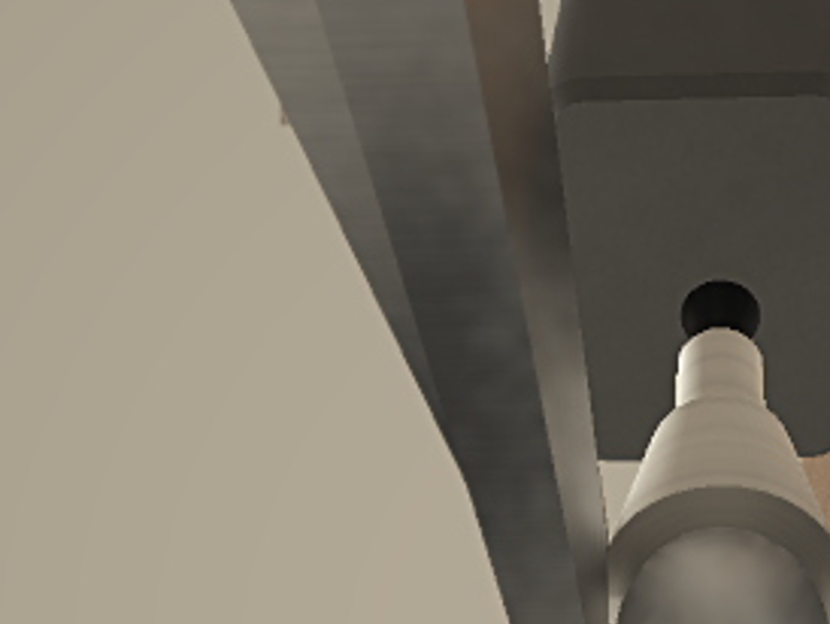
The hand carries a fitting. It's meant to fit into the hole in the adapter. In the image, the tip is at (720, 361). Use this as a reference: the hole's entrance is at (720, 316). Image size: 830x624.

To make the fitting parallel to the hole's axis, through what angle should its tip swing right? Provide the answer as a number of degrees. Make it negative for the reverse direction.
+0.1

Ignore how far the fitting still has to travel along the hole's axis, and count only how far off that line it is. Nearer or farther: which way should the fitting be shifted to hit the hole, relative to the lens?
Farther
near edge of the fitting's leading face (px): (720, 328)
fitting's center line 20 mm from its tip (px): (721, 504)
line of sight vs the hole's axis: 28.7°
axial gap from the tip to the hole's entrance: 21.8 mm
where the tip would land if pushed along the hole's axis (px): (719, 239)
